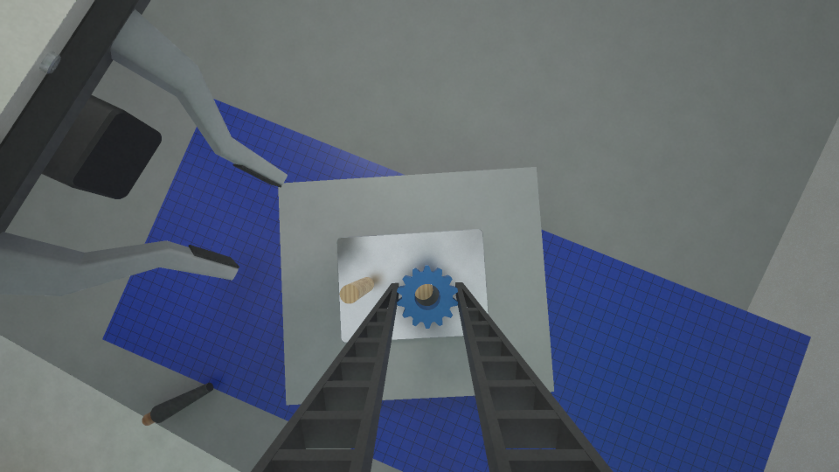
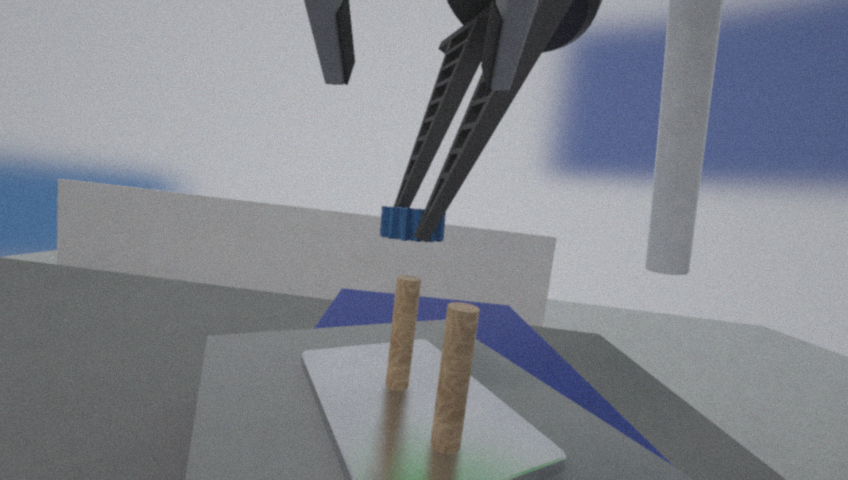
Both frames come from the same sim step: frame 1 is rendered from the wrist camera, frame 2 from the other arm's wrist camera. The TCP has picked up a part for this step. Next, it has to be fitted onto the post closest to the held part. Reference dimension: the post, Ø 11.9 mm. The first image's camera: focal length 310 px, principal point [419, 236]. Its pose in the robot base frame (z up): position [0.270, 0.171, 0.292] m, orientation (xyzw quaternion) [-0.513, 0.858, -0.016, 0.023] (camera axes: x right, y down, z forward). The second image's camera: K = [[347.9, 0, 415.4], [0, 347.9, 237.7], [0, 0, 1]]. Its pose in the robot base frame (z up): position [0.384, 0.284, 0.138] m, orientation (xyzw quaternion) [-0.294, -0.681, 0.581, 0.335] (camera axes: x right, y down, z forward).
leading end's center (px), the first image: [426, 294]
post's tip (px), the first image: [423, 289]
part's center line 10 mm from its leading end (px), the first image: [427, 296]
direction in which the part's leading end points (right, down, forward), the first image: [0.01, 0.08, 1.00]
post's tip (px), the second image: [409, 277]
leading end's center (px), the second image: [411, 238]
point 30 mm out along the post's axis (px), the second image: [416, 216]
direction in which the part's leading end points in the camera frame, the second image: [-0.08, 0.99, 0.10]
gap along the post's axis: 19 mm
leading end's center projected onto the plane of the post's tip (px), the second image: [407, 276]
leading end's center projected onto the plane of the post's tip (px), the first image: [426, 289]
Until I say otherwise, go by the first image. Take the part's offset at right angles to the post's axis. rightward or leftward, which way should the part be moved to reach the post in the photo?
leftward
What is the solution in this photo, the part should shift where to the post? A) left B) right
A
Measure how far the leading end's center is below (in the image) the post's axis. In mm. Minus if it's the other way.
0
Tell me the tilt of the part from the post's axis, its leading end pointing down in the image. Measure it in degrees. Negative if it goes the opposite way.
+2
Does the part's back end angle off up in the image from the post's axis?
yes
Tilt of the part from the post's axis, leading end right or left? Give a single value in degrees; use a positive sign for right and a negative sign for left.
-1
